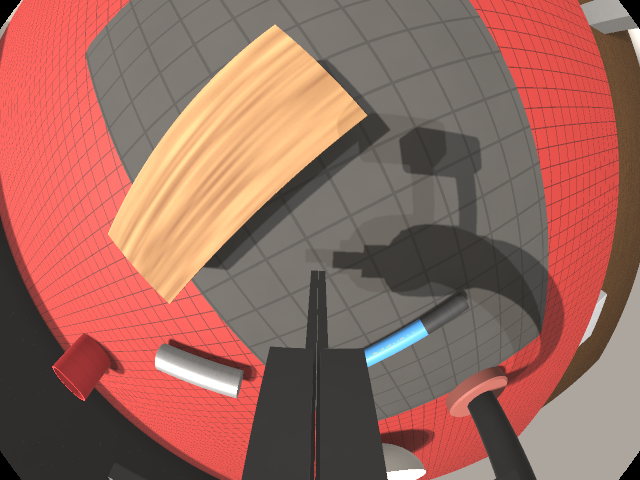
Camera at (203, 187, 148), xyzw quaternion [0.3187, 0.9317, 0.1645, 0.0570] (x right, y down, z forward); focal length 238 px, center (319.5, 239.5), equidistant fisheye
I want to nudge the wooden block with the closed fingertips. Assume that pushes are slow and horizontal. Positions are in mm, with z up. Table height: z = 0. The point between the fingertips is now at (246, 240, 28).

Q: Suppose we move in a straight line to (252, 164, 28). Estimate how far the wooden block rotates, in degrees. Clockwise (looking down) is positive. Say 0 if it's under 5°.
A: 0

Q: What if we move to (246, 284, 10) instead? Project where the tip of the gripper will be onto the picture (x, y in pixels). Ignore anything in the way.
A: (355, 308)
